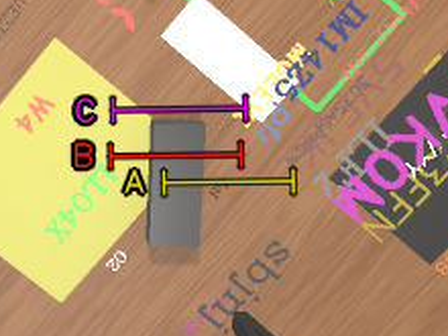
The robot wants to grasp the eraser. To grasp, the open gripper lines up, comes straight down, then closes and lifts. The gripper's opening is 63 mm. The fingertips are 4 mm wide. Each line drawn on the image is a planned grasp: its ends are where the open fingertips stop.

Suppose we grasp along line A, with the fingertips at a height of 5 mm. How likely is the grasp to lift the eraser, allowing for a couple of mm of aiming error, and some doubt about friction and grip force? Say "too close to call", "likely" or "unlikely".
unlikely
